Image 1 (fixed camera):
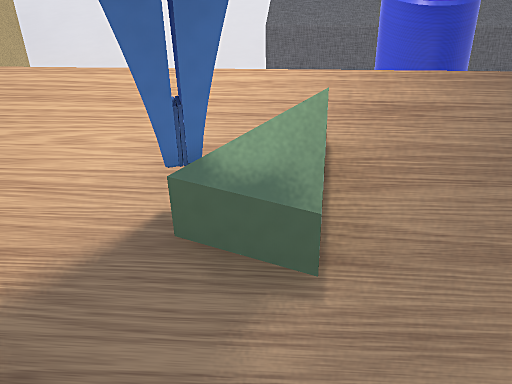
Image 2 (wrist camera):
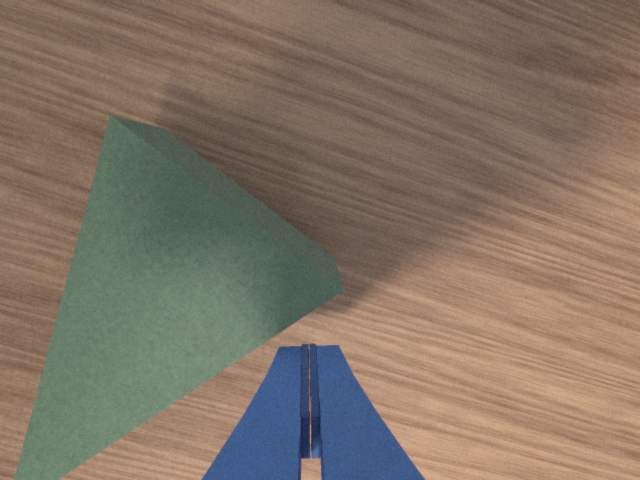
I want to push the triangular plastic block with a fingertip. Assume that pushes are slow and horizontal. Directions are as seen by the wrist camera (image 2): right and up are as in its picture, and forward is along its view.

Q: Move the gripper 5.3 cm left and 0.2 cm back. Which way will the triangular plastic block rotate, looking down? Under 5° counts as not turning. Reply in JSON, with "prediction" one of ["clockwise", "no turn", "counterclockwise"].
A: {"prediction": "clockwise"}

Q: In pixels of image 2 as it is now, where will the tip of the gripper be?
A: [131, 361]

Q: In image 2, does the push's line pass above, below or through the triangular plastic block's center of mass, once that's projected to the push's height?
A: Below it

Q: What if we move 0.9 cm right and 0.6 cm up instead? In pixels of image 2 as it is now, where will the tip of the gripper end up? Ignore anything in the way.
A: [340, 341]
